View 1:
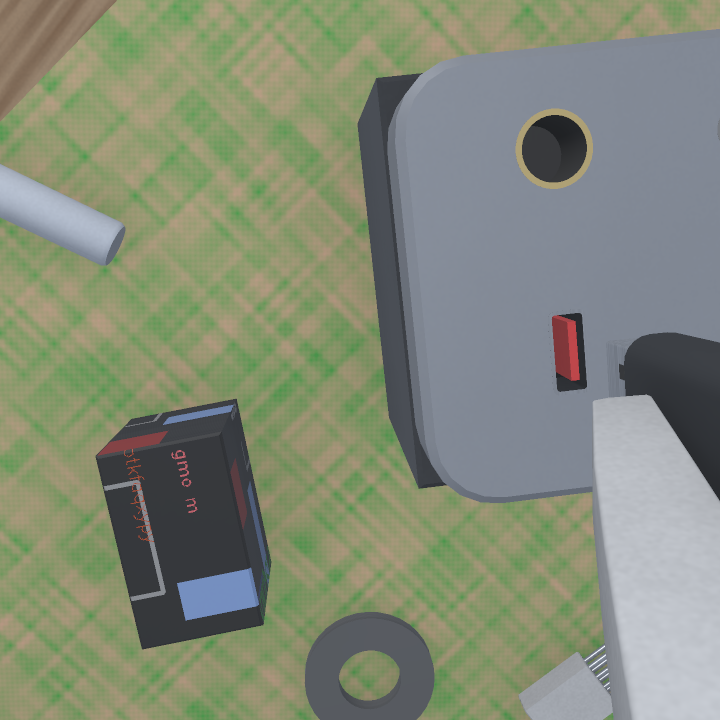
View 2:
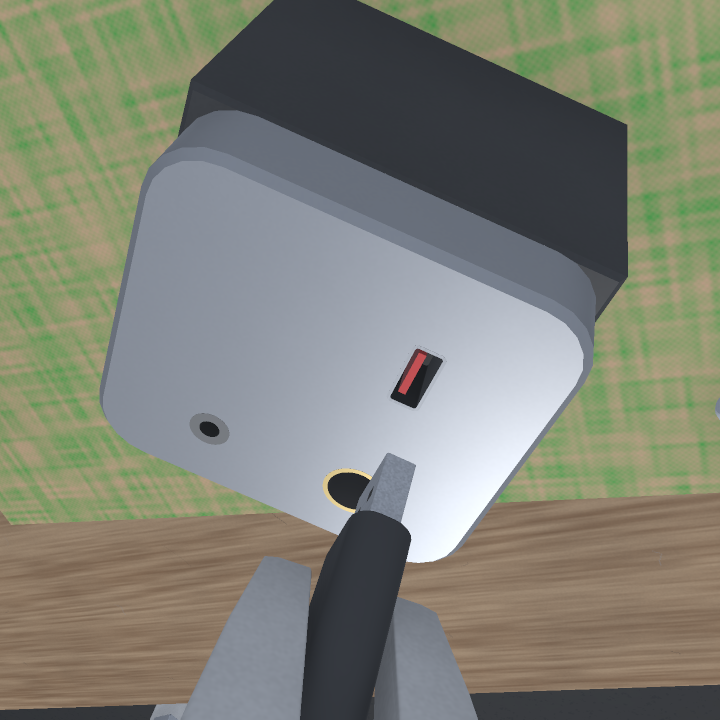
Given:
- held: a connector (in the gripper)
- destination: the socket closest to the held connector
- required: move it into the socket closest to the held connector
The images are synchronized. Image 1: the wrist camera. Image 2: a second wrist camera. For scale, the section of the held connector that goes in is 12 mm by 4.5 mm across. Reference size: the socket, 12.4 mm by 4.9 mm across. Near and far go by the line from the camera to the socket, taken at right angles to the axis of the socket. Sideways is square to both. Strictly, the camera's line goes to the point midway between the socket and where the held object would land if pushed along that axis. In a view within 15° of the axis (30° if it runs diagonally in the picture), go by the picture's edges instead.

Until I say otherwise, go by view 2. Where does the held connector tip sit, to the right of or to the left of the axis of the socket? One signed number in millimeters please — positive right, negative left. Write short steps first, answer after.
Tip at (387, 481), socket at (415, 379)
Gap along the axis ≈ 24.7 mm
Pushed straight in, it lands at (417, 375)
Its miss has a component of 0.9 px right
Scale that way ≈ 6.01 px/mm
Offset = 0.9 / 6.01 = 0.1 mm
Answer: 0.1
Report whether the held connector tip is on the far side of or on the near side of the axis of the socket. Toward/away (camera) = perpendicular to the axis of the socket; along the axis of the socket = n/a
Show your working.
View 2: tip at (387, 481), socket at (415, 379)
View 1: tip at (624, 384), socket at (569, 352)
Let g be the gap along the axis, d the offset away from view 2's camera, and s the offset to the right in view 2
s ≈ 0.2 mm
In view 2 it looks 15.4 mm out along the axis: 0.65 g + 0.76 d = 15.4
In view 1 it looks 8.2 mm out along the axis: 0.32 g - 0.62 d - 0.72 s = 8.2
Solving: g = 24.6 mm, d = -0.8 mm
Answer: near side
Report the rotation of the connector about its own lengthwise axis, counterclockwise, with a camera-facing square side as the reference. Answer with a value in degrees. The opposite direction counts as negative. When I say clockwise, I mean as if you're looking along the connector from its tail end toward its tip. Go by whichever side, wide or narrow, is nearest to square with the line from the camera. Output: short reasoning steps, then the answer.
Across its tip, its midline runs from (372, 475) to (401, 488)
Square to the camera, that would run from (372, 477) to (401, 486)
So it's rolled about 11° clockwise
Answer: -11
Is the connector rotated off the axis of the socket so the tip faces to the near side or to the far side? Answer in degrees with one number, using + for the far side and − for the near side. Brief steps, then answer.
Tip at (387, 481)
30 mm back along its center line: (333, 664)
If it were straight, that would be at (334, 662)
The difference has a component of 2.7 px to the far side
At about 4.52 px/mm, that's 2.7 / 4.52 = 0.6 mm
Its tail end leans asin(0.6 / 30) = 1° that way, so its tip points to the near side
Answer: -1
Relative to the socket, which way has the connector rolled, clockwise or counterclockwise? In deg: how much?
clockwise, 1 deg
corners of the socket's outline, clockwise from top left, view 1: (551, 315), (581, 312), (587, 388), (557, 392)
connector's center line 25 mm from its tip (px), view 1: (709, 420)
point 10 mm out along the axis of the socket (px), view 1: (589, 361)
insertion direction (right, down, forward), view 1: [-0.06, -0.15, 0.99]
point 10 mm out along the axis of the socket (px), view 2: (404, 418)
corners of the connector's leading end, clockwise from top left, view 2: (387, 450), (417, 463), (386, 510), (358, 498)
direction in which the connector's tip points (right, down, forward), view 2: [0.24, -0.62, 0.74]
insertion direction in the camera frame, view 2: [0.23, -0.61, 0.76]
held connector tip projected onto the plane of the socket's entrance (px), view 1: (569, 357)
